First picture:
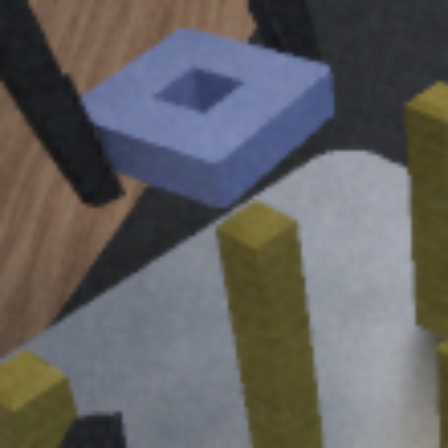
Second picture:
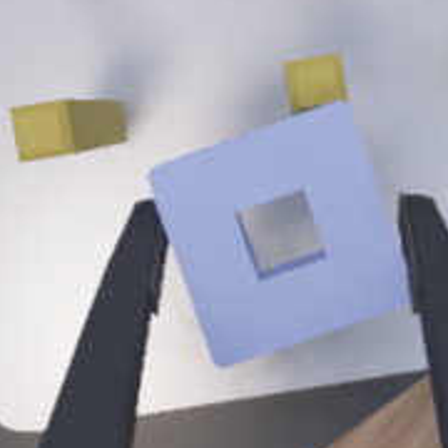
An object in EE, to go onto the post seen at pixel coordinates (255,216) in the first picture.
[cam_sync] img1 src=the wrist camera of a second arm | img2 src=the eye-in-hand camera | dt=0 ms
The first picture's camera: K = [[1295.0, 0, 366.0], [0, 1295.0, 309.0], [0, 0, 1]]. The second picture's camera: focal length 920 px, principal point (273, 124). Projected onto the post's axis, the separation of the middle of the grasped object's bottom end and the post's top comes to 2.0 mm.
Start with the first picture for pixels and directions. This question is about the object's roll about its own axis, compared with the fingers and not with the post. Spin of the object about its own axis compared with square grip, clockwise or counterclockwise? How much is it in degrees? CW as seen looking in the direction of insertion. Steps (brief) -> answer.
Across its leading end, its midline runs from (132, 112) to (284, 159)
Square in the fingers, that would run from (155, 99) to (261, 174)
So it's rolled about 19° counterclockwise
Answer: 19 degrees counterclockwise
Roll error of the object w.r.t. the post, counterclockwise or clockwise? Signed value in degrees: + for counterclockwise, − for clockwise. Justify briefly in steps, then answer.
Across its leading end, its midline runs from (132, 112) to (284, 159)
Matched to the post, that would run from (144, 104) to (272, 168)
So it's rolled about 10° counterclockwise
Answer: 10
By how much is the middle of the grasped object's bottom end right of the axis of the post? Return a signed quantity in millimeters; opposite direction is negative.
-6.0
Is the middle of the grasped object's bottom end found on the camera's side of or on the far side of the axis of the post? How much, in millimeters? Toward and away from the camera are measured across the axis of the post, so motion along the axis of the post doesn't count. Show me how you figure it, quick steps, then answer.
Leading end at (206, 135), post at (255, 216)
Gap along the axis ≈ 2.0 mm
Pushed straight on, it lands at (207, 144)
Its miss has a component of 78.1 px away from the camera
Scale that way ≈ 3.34 px/mm
Offset = 78.1 / 3.34 = 23.4 mm
Answer: 23.4 mm to the far side
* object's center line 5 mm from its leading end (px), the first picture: (201, 110)
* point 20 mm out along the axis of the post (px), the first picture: (240, 109)
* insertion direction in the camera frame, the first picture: [0.06, 0.76, 0.65]
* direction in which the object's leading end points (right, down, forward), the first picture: [0.06, 0.76, 0.65]
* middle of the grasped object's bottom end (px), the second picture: (281, 227)
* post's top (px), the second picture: (317, 85)
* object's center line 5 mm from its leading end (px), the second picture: (281, 231)
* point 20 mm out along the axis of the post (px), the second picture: (321, 81)
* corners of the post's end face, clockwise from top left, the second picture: (294, 68), (333, 61), (340, 101), (300, 108)
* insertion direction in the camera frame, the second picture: [0.01, -0.02, 1.00]
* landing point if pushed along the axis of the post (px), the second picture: (281, 226)
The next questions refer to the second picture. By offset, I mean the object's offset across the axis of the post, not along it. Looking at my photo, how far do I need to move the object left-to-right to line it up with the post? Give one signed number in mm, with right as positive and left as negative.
+5.9 mm
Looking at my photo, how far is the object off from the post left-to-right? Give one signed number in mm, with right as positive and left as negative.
-5.9 mm
